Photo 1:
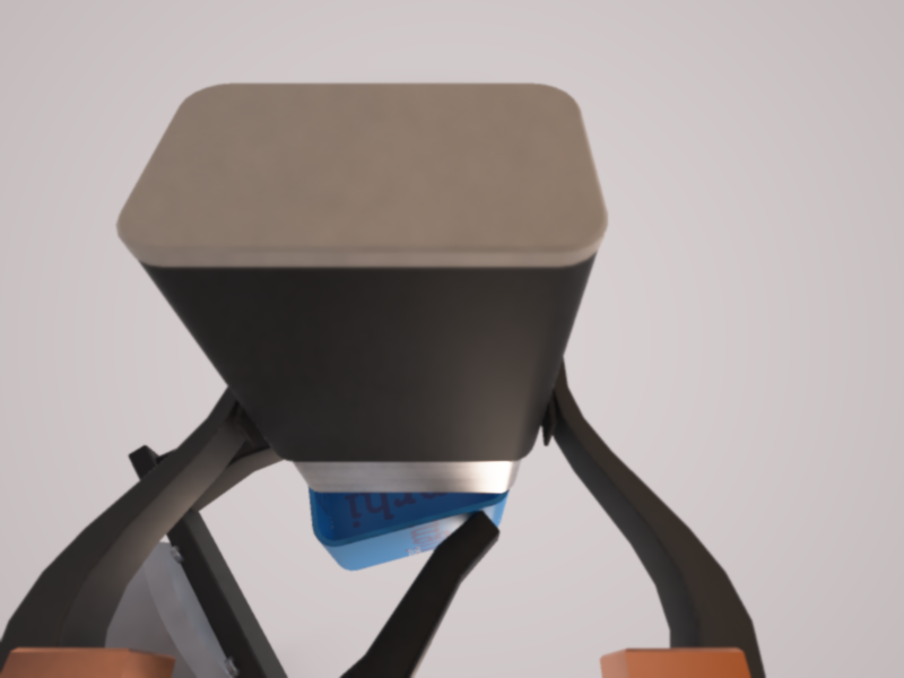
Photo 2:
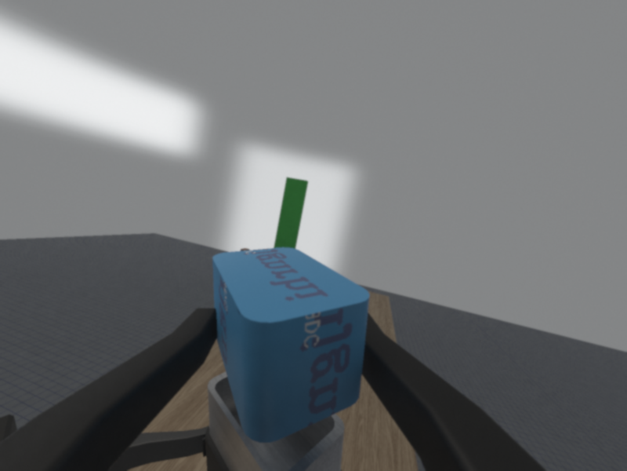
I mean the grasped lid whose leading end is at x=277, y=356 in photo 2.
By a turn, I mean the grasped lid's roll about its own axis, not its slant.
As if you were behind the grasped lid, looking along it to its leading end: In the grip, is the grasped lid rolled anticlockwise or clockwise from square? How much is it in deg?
25 degrees anticlockwise
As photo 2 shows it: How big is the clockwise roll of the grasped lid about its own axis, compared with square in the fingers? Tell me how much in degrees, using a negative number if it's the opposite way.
-25
